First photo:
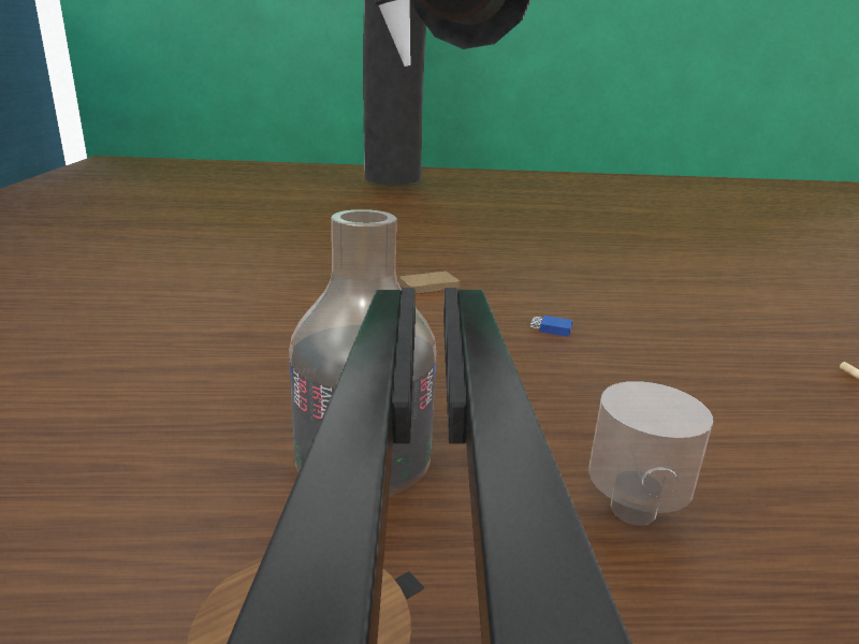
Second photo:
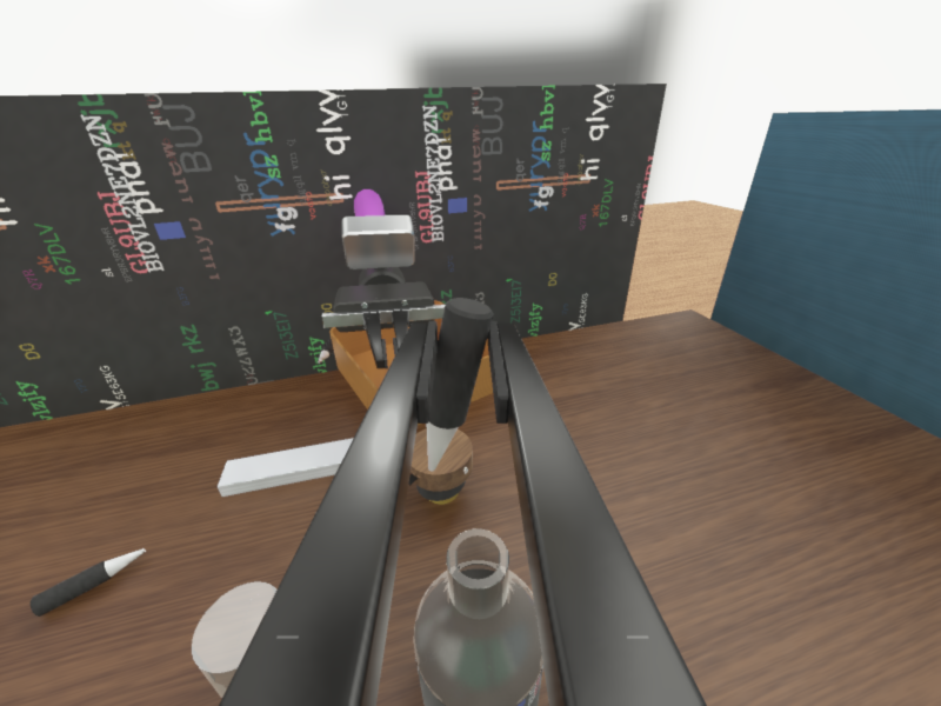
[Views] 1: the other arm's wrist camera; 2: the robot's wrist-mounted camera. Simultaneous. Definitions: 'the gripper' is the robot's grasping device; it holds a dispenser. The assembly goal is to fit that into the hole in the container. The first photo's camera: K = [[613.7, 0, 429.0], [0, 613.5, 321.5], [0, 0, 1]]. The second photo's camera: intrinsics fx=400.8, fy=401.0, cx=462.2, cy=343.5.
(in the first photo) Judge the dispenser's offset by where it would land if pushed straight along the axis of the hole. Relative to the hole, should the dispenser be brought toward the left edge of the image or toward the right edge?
It should be brought toward the left edge.

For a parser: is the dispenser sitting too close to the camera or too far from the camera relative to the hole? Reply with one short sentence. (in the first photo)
It is too far from the camera.

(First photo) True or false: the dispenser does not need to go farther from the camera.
True

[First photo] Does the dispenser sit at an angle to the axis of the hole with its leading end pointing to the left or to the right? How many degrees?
Right, 15 degrees
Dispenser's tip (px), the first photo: (407, 65)
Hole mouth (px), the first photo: (364, 217)
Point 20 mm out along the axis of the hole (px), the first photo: (364, 164)
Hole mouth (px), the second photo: (477, 556)
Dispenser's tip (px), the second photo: (431, 468)
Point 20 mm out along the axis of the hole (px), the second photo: (477, 524)
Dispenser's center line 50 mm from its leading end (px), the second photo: (464, 330)
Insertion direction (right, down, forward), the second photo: [0.03, 0.87, 0.49]
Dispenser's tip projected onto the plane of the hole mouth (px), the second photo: (441, 569)
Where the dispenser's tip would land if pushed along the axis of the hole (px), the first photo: (403, 217)

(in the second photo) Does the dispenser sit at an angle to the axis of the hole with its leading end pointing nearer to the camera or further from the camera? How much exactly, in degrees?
Nearer, 4 degrees

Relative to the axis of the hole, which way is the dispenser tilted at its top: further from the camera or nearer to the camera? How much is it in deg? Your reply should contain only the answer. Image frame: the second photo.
Further, 4 degrees
